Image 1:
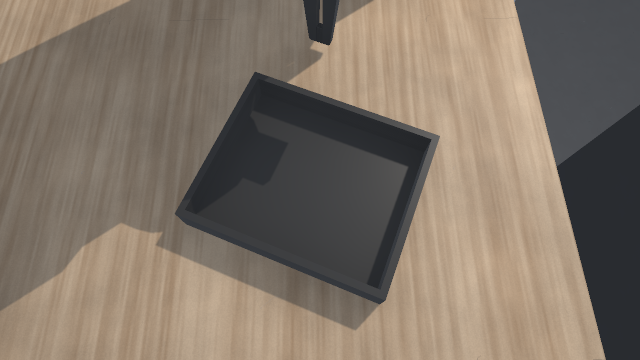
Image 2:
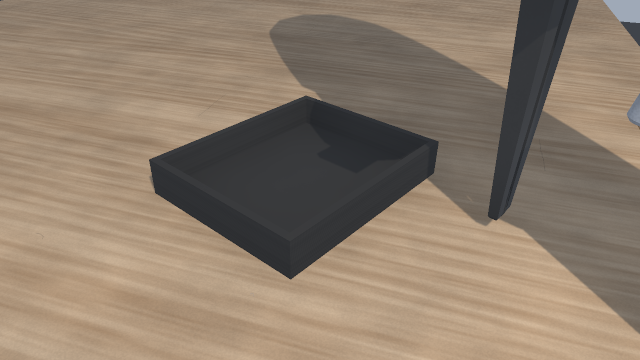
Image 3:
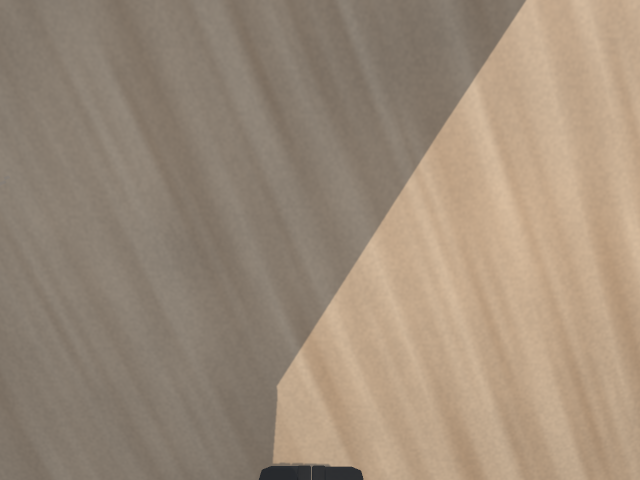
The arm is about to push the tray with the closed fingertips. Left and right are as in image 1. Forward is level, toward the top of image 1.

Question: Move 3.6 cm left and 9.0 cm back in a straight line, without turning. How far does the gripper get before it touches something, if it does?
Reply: About 4.6 cm
